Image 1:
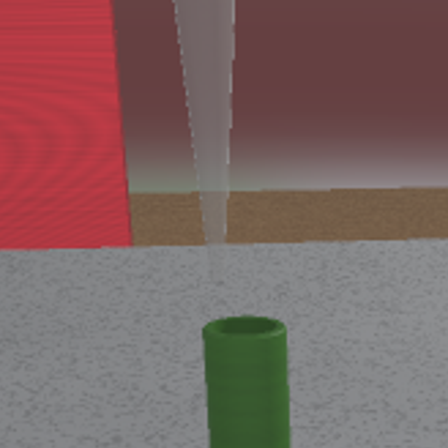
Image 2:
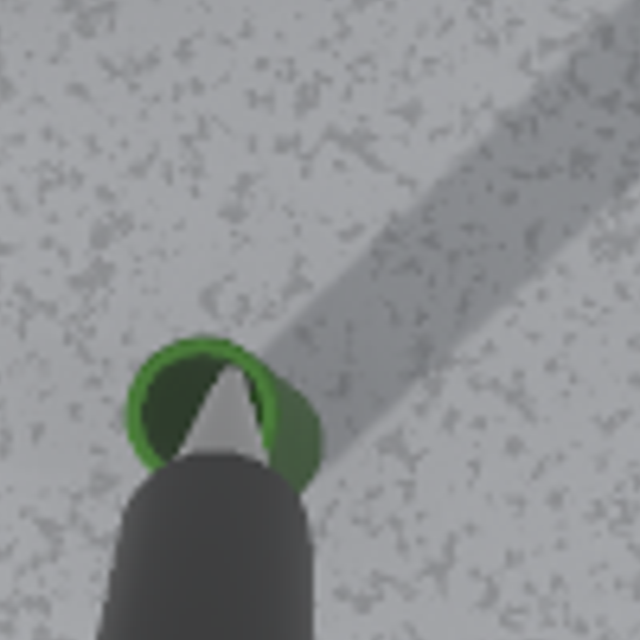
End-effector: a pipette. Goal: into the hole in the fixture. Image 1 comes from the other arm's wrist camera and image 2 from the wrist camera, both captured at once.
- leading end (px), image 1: (217, 282)
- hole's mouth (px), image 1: (244, 326)
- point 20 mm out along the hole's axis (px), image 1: (238, 202)
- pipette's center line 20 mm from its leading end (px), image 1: (211, 154)
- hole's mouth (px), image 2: (201, 413)
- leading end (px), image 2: (231, 378)
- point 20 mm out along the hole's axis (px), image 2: (174, 399)
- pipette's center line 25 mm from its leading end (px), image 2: (224, 454)
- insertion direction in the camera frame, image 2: [0.05, 0.12, 0.99]
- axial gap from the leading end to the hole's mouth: 7.7 mm
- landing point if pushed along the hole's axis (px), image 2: (240, 384)
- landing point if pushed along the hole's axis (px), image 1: (220, 329)

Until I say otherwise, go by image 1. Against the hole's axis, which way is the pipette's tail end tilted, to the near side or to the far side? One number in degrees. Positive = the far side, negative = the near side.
+18

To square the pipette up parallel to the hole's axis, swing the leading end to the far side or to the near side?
far side

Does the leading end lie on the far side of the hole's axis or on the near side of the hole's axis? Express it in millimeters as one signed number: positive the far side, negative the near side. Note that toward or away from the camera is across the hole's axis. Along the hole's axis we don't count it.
-1.5

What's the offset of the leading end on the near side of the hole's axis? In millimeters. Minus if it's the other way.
+1.5
